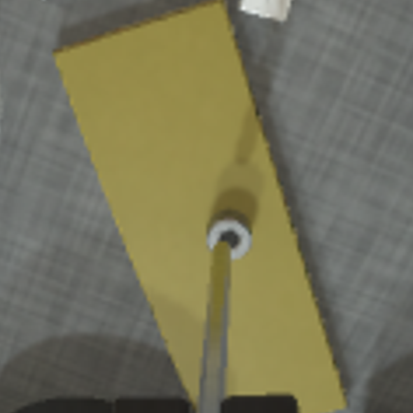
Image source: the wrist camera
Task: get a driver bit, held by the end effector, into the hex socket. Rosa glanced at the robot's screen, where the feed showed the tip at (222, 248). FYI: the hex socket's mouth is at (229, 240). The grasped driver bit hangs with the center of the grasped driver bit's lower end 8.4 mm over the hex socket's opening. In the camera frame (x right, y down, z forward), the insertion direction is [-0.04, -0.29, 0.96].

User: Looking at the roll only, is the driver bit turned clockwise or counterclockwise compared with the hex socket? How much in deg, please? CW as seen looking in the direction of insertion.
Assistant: Can't tell exactly from this view: somewhere between 46° clockwise and 4° counterclockwise. A closer look or another angle would help.
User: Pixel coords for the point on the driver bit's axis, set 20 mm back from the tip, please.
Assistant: (218, 302)
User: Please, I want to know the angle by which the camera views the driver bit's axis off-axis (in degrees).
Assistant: 27
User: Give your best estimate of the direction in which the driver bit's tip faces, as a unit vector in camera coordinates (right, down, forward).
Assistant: [0.00, -0.29, 0.96]
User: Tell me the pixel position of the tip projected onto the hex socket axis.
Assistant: (230, 260)
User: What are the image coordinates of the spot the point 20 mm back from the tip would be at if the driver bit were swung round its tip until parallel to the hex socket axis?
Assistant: (223, 302)
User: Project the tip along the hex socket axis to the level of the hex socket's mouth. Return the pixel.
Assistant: (221, 229)
